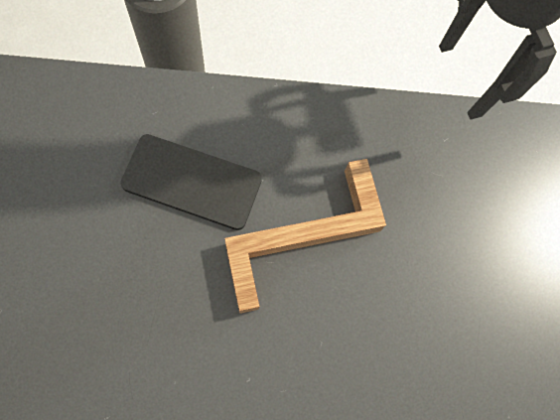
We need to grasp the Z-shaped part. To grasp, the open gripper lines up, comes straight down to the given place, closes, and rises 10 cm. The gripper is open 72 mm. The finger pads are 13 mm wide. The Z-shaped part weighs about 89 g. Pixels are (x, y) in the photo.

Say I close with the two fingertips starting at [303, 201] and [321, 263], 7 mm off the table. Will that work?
Yes
